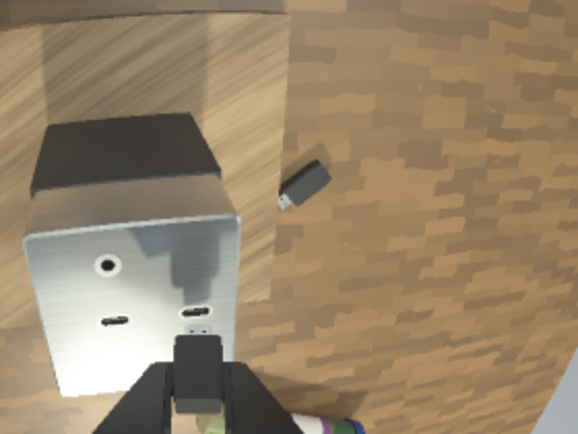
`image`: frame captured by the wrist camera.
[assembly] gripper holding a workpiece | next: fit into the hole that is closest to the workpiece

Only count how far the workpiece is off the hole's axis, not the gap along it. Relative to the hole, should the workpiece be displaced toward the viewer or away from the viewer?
Toward the viewer
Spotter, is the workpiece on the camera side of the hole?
No
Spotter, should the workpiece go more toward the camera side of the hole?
Yes
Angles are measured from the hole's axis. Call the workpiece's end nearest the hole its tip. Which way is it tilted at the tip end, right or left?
right
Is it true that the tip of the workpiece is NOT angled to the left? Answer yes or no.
yes
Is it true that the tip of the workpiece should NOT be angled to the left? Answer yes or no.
no
